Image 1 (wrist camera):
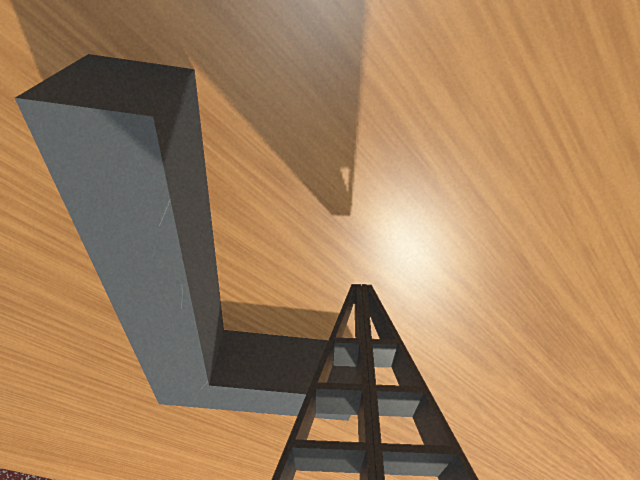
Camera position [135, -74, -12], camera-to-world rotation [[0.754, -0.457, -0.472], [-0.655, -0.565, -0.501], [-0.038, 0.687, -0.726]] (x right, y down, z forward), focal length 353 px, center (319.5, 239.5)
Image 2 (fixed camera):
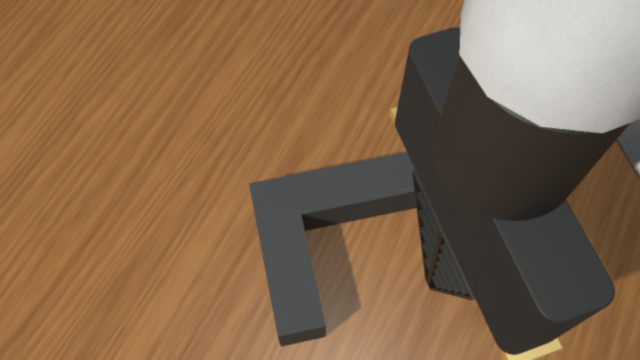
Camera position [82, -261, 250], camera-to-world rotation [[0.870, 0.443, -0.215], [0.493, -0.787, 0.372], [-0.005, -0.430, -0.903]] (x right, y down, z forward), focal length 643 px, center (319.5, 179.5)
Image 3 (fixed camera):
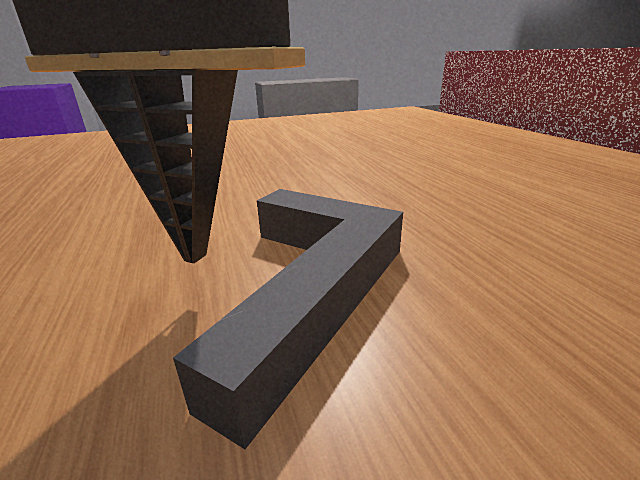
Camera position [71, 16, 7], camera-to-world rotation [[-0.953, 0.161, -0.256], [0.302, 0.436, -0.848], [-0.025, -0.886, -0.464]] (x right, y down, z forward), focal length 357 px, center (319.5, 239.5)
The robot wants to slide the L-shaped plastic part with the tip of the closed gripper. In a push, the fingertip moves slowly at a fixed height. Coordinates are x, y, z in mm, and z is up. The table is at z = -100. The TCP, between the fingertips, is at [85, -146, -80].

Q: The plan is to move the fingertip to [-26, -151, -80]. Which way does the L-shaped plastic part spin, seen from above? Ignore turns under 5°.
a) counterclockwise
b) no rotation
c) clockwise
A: c

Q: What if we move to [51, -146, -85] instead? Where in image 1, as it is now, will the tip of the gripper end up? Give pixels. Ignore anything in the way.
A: [283, 319]

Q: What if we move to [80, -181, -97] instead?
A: [399, 308]

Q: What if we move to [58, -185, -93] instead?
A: [361, 339]

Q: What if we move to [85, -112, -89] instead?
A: [285, 207]

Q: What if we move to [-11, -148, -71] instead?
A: [179, 401]

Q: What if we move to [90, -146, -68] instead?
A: [374, 322]
